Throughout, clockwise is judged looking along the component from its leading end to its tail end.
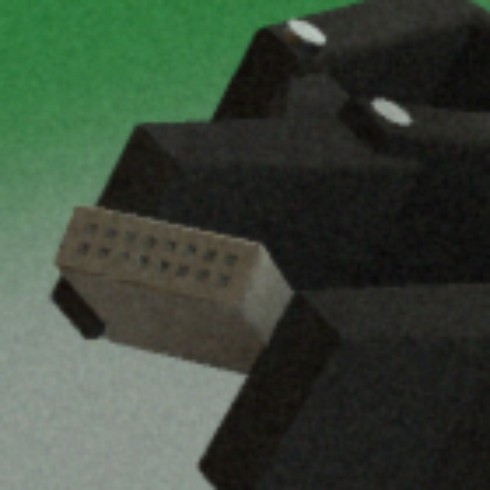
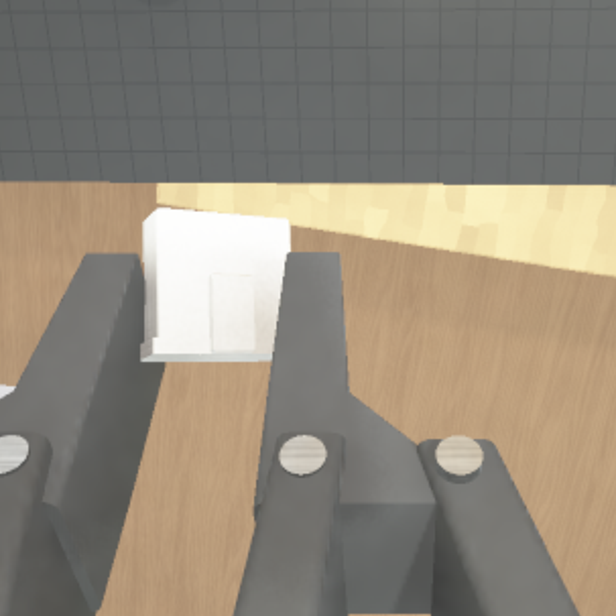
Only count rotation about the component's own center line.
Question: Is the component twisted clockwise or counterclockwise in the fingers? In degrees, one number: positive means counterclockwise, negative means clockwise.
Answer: 32
